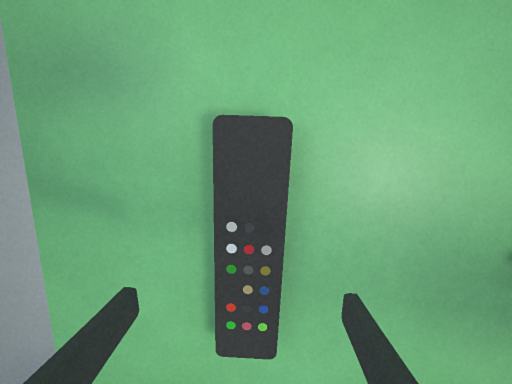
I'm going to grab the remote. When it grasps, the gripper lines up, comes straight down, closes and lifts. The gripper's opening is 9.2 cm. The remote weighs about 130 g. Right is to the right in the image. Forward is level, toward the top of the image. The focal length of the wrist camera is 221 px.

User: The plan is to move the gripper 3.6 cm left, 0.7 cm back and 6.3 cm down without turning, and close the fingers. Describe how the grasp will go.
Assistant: A finger hits the remote on the way in.

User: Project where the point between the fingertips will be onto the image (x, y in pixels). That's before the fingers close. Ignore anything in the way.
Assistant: [199, 247]

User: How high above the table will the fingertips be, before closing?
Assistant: 0.9 cm

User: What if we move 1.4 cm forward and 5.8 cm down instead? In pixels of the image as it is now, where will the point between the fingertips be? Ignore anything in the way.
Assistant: [247, 223]

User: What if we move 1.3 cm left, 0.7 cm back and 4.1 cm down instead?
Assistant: [225, 265]

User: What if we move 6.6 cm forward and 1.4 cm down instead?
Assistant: [239, 150]
